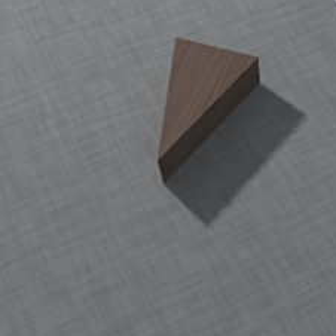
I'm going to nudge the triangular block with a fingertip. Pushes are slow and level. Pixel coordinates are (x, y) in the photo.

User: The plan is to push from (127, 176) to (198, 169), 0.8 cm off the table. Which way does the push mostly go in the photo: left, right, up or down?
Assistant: right

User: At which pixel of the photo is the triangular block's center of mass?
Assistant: (200, 95)

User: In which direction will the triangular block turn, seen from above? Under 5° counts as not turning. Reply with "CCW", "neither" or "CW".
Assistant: CCW
